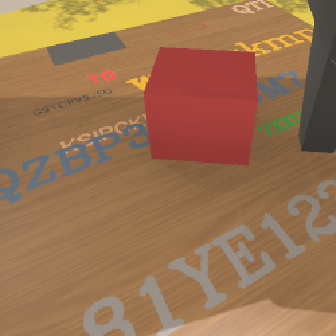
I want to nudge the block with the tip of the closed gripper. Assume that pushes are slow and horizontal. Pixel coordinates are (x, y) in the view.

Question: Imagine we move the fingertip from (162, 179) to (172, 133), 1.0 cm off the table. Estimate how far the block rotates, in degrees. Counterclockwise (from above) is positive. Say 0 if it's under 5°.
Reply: -14
